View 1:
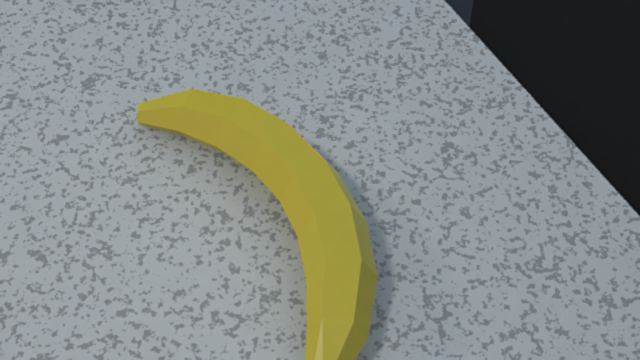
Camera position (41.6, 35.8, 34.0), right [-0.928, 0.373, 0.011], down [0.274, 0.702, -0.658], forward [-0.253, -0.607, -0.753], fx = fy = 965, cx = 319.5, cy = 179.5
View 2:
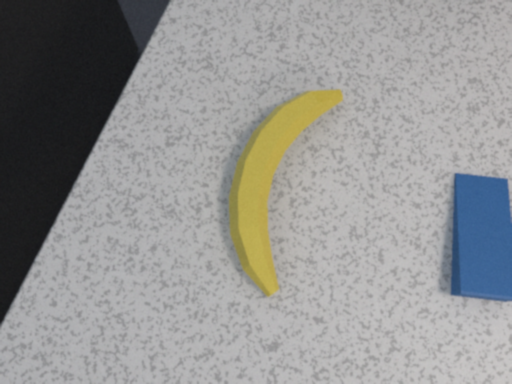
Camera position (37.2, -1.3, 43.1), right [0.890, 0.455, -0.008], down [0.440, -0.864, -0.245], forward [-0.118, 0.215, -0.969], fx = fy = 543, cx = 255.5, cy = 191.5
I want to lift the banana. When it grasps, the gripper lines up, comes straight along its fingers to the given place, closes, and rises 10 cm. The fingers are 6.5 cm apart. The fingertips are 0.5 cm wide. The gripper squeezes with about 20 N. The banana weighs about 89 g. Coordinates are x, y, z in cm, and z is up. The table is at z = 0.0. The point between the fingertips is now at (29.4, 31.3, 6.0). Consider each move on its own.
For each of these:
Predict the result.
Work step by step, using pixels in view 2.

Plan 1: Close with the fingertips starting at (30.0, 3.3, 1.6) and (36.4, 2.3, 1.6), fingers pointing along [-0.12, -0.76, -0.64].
Open fingertips: (203, 230) and (271, 280)
Their height above the table: 1.6 cm
Way in: clear.
The fingers overlap it by 1.8 cm from their tips.
They meet a corner or a slope.
That's too steep for friction to hold.
Answer: It slips out of the fingers as they lift.

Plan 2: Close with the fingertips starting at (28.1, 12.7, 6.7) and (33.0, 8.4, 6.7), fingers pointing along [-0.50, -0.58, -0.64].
Open fingertips: (235, 93) and (269, 173)
Their height above the table: 6.7 cm
Way in: clear.
Between the pads: nothing. They close 5.1 cm to the side of it.
Answer: The fingers miss it, and close on air.
